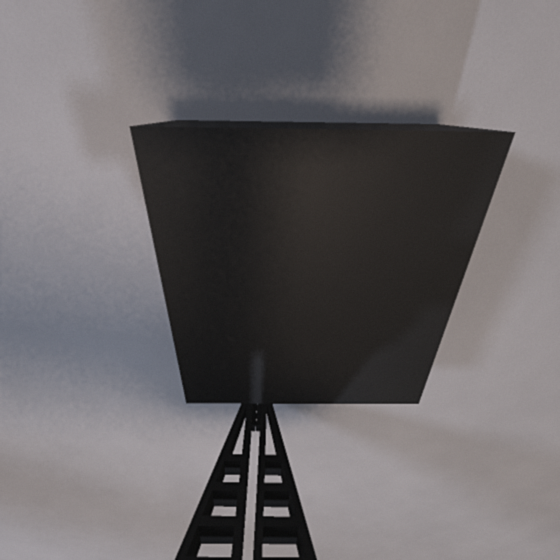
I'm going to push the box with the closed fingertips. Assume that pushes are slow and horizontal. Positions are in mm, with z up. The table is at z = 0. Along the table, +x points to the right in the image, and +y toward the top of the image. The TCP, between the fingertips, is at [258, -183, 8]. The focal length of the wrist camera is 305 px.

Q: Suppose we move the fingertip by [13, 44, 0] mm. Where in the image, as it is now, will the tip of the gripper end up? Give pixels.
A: [285, 322]

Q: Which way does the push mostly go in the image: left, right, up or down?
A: up

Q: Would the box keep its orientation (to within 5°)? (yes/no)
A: yes
